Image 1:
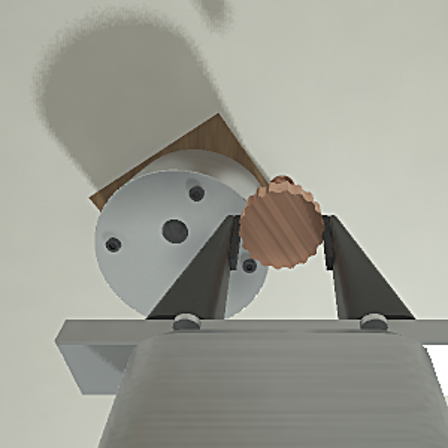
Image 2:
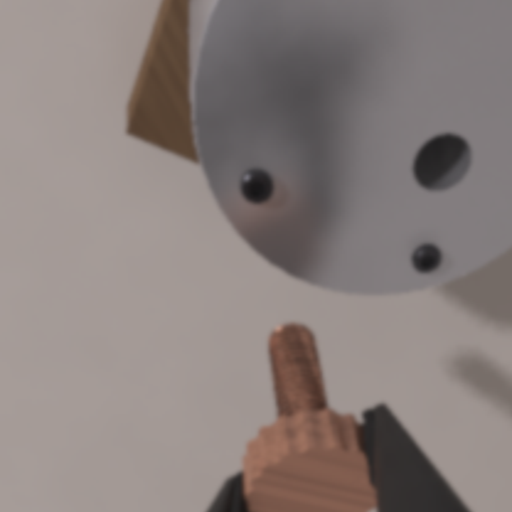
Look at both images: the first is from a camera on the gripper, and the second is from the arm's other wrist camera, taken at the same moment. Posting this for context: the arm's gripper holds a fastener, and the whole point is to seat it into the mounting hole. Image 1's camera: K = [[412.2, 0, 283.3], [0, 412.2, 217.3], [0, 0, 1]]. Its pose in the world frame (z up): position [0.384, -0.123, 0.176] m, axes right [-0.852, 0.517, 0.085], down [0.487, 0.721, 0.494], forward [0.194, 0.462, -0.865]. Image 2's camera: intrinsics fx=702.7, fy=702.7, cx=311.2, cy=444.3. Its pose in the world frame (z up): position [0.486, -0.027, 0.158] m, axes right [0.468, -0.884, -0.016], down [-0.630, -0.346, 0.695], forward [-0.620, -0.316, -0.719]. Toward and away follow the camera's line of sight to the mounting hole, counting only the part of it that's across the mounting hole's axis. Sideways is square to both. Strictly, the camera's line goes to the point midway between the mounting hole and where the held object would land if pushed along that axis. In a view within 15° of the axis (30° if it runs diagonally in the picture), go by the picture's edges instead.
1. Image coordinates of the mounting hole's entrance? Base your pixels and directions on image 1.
x=175, y=231

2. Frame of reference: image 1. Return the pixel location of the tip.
x=282, y=187

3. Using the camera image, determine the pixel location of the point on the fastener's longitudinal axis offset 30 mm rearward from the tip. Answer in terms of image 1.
x=281, y=218

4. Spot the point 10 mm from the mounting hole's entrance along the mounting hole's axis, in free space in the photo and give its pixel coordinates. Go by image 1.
x=168, y=242

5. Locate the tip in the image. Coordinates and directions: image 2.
x=291, y=340

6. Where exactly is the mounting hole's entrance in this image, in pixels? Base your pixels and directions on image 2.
x=442, y=163

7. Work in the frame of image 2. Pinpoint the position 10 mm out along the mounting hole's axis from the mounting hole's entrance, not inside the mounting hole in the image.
x=457, y=193

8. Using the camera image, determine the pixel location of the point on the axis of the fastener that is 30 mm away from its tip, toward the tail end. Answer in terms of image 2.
x=309, y=450

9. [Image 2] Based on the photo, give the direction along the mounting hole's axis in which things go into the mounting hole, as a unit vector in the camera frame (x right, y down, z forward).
[-0.13, -0.74, 0.66]

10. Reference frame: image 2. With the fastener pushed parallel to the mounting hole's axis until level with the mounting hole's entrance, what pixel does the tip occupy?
x=291, y=340

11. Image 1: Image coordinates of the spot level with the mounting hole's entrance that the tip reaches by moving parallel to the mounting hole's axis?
x=282, y=187

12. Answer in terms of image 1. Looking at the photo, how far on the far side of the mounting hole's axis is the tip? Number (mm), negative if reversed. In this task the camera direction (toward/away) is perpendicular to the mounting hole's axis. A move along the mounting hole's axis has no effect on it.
-31

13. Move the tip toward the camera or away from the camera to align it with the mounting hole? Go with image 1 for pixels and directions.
away
